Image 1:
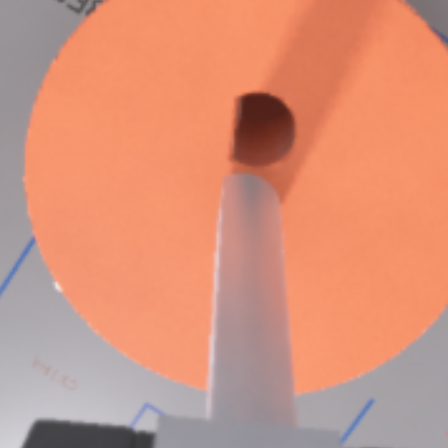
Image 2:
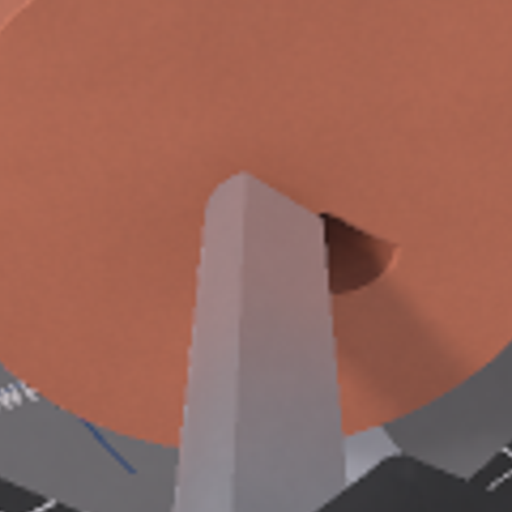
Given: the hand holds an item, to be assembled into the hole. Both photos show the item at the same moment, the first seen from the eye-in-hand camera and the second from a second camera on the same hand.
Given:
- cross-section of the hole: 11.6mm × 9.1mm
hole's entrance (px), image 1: [257, 130]
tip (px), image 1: [241, 208]
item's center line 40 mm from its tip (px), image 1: [240, 412]
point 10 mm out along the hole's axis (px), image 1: [253, 152]
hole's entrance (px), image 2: [341, 255]
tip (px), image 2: [264, 217]
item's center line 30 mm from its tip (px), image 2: [262, 429]
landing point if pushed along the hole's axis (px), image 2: [260, 204]
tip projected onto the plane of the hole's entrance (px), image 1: [242, 201]

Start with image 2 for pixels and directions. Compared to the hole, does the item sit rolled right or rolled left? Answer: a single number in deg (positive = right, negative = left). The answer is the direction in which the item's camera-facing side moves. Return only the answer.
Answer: 0

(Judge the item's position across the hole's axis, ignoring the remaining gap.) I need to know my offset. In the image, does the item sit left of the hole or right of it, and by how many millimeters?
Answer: Left of it, 6 mm

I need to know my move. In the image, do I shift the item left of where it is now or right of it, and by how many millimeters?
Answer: Right of it, 6 mm

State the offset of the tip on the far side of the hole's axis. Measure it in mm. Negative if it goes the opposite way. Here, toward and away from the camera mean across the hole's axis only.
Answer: -9

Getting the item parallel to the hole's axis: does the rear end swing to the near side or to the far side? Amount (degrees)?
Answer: far side, 3°
